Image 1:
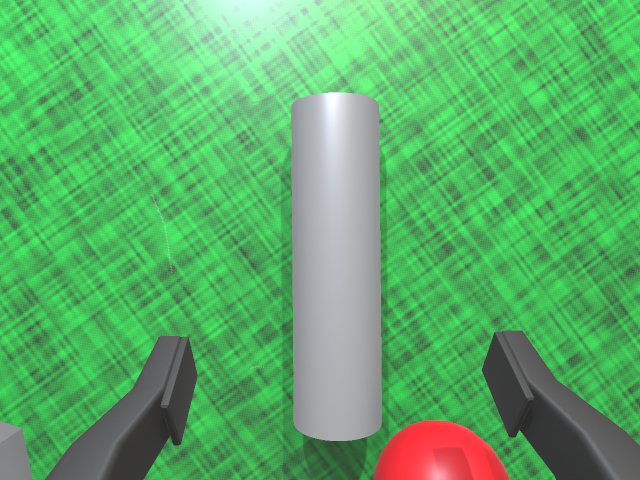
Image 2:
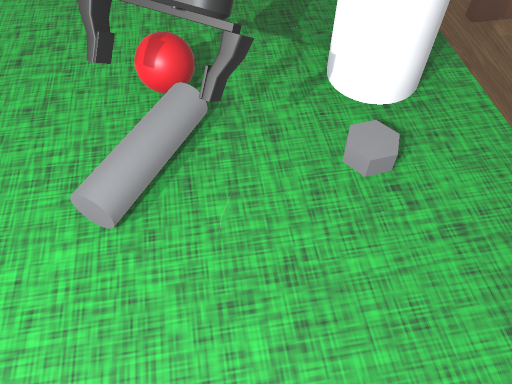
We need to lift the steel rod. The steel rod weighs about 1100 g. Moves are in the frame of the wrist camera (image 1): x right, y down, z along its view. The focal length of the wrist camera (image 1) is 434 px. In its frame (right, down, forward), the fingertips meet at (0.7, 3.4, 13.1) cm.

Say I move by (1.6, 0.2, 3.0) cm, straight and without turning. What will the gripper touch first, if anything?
Nothing

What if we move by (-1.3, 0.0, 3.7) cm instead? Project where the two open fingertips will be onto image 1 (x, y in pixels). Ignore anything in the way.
(188, 330) and (417, 326)
